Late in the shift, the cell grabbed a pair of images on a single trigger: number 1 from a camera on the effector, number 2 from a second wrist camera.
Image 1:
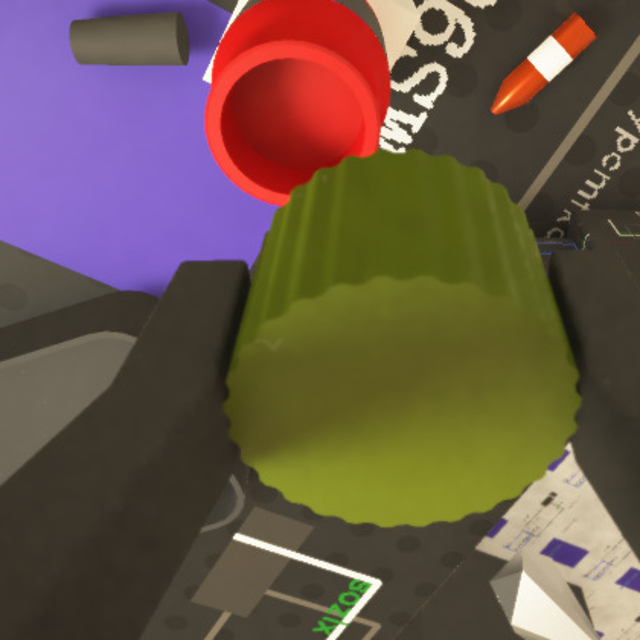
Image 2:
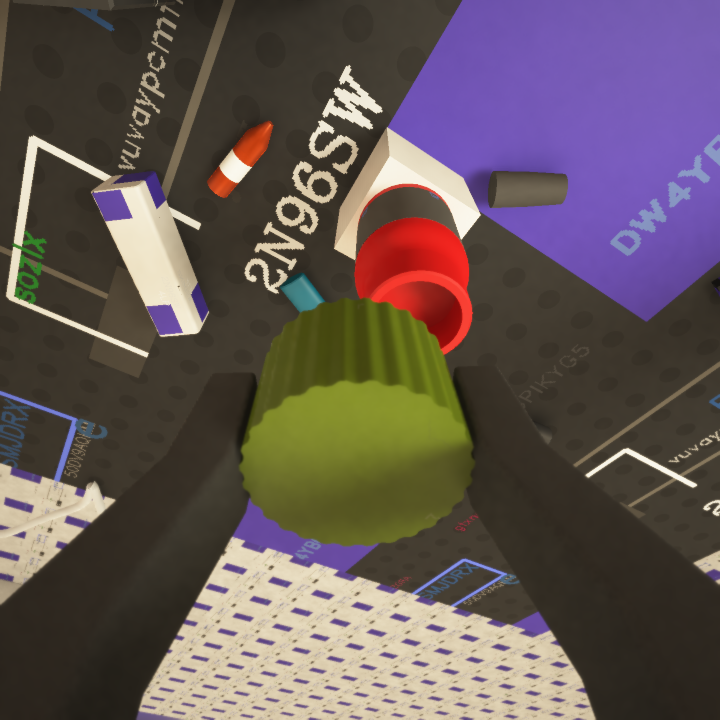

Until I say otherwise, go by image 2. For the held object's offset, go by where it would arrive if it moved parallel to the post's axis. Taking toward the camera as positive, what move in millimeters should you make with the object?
-10 mm
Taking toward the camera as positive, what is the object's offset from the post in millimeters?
10 mm
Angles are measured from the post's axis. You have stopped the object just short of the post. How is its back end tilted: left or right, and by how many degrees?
Right, 3°
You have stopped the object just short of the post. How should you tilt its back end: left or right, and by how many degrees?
Left, 3°
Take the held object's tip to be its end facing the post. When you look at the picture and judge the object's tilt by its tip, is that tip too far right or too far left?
The tip is too far left.
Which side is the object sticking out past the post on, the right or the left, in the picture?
left
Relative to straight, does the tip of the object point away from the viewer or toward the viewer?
away
